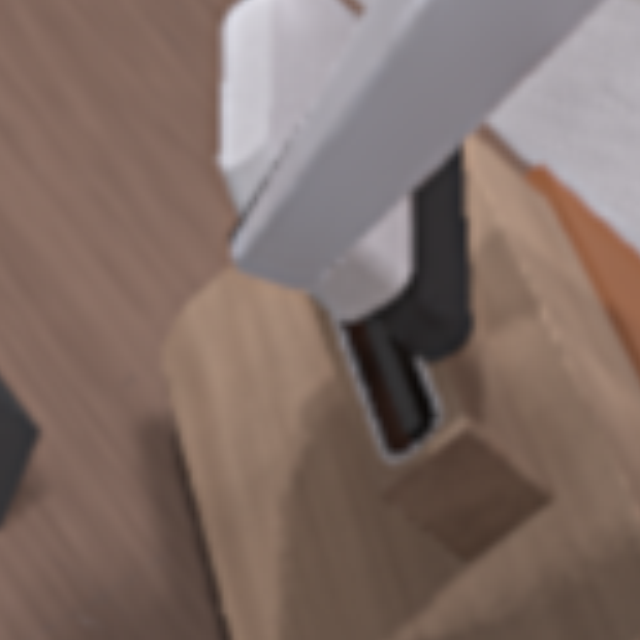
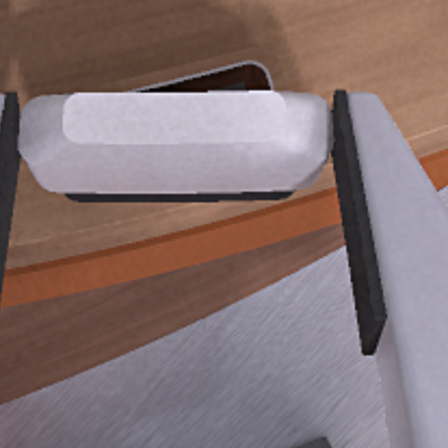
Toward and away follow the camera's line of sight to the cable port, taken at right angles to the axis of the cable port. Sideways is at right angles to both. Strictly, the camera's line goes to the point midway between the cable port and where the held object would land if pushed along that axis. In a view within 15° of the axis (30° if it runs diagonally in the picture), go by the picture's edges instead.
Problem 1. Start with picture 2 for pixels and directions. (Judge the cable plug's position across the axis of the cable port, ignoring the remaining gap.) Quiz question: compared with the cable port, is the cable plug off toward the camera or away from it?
Toward it
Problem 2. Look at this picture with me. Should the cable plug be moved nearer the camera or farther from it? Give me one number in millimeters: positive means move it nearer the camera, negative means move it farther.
-13.8 mm
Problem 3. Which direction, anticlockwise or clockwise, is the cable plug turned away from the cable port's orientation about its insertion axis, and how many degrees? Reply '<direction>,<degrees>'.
clockwise,15
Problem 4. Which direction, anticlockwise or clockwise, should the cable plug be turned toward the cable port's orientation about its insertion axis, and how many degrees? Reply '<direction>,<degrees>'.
anticlockwise,15
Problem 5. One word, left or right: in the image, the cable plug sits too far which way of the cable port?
right
